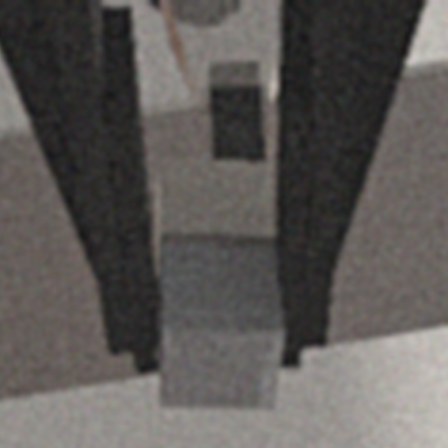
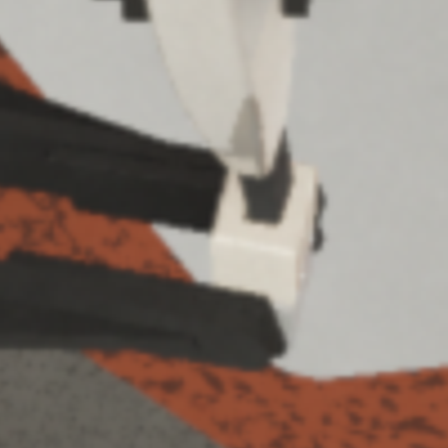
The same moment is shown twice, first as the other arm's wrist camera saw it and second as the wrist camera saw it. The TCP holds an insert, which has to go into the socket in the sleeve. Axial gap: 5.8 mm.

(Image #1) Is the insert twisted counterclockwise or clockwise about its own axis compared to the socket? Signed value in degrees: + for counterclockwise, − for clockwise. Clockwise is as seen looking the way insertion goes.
-2
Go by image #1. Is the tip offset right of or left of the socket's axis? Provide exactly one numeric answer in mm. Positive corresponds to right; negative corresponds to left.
3.0
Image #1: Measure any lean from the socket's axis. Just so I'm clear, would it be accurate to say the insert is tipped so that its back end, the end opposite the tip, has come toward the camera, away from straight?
Yes
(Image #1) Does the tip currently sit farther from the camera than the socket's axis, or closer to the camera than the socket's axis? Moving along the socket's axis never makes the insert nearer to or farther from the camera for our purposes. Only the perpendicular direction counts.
farther
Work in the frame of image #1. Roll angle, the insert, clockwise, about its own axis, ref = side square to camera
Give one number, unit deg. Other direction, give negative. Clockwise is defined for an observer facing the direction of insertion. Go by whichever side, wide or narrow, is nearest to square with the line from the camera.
-5
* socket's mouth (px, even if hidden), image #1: (210, 199)
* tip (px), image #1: (239, 173)
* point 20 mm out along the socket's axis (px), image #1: (201, 68)
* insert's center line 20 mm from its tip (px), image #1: (229, 19)
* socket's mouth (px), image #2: (265, 201)
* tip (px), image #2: (271, 200)
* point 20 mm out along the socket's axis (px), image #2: (267, 80)
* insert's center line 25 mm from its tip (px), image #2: (233, 28)
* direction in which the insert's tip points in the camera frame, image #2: [0.15, 0.33, 0.93]
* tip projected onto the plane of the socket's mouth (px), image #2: (271, 232)
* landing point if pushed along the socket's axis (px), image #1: (242, 213)
